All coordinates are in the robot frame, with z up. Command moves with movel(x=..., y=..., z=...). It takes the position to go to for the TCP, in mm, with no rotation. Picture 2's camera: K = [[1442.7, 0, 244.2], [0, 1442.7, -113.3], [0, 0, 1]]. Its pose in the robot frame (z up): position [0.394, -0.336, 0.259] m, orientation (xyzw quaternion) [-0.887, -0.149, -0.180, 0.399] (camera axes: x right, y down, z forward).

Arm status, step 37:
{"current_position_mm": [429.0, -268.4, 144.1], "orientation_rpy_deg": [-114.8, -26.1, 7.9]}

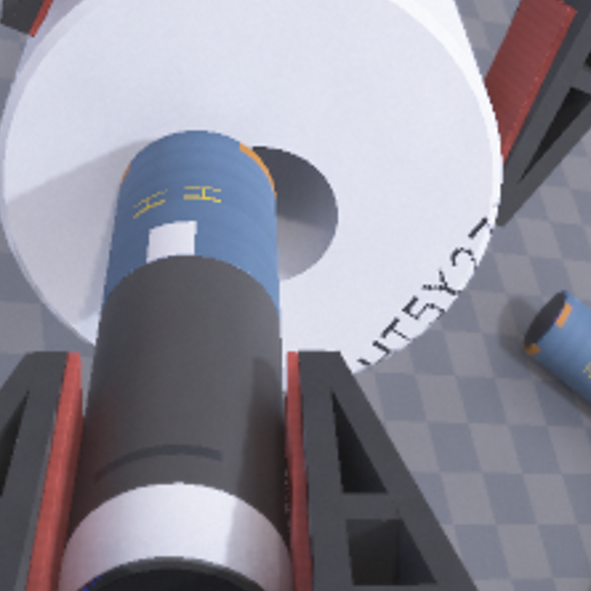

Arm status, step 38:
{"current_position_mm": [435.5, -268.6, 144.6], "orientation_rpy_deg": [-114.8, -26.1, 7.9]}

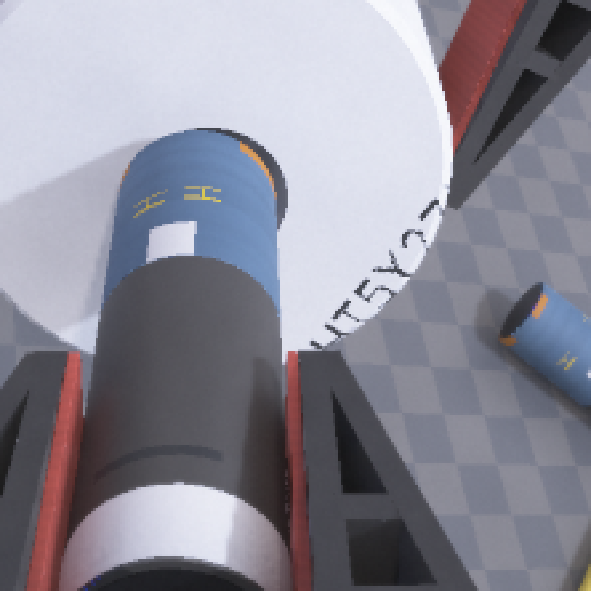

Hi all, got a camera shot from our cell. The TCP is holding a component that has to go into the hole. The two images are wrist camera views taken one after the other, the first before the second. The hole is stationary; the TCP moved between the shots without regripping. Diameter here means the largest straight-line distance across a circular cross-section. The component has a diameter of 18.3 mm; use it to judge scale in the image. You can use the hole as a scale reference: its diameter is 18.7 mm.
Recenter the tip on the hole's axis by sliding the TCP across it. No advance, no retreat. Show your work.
Now at [435.5, -268.6, 144.6]
Move by [1.7, -0.3, -0.4]
x: 435.5 + 1.7 = 437.2
y: -268.6 - 0.3 = -268.9
z: 144.6 - 0.4 = 144.2
Answer: movel(x=437.2, y=-268.9, z=144.2)
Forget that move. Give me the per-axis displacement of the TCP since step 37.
[6.5, -0.2, 0.5]
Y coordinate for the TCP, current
-268.6
